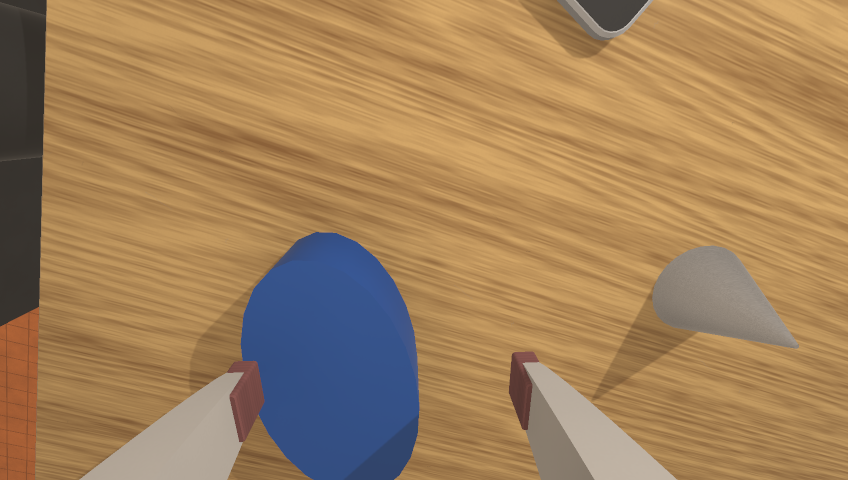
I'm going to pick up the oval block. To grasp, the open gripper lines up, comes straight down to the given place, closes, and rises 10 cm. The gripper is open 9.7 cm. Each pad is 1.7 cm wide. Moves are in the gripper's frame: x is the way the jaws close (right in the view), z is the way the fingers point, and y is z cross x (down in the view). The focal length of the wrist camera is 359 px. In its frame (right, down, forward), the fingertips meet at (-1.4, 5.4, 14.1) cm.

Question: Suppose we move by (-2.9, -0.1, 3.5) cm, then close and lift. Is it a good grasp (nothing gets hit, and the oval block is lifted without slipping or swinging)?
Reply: Yes
